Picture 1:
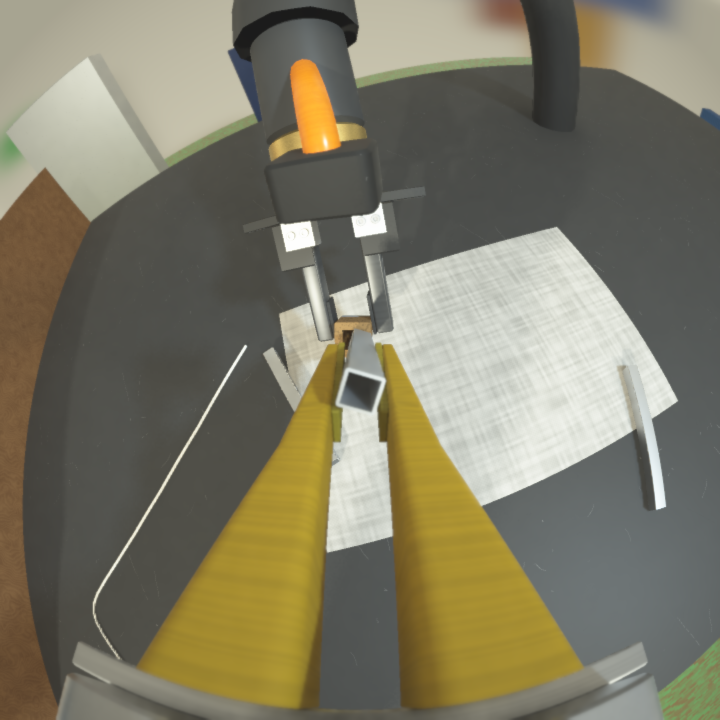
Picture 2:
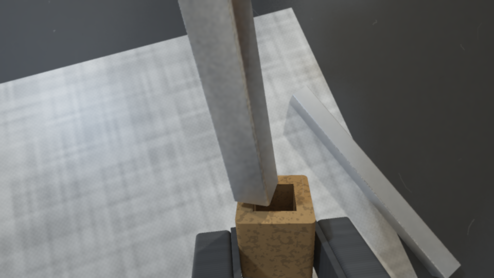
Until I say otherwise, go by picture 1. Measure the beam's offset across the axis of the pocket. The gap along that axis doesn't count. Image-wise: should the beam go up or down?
Down
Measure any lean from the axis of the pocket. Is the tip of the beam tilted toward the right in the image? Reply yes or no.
no
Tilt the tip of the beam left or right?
Right
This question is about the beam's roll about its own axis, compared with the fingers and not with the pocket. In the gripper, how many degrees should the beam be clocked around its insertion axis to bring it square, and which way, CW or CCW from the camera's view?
17° CCW
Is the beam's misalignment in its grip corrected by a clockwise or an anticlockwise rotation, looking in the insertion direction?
Anticlockwise
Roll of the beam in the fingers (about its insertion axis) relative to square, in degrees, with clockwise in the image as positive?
17°
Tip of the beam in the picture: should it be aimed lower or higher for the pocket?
higher
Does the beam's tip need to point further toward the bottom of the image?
No
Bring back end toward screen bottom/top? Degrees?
Toward screen bottom, 6°
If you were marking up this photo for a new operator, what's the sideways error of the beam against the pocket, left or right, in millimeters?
Right, 5 mm
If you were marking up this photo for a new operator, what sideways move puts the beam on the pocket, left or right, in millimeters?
Left, 5 mm
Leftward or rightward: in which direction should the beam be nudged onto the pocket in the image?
Leftward
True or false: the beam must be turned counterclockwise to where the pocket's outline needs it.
True
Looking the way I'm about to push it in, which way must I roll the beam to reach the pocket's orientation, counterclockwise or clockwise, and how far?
Counterclockwise, 17°.
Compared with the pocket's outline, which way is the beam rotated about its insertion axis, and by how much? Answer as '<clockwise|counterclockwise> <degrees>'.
clockwise 17
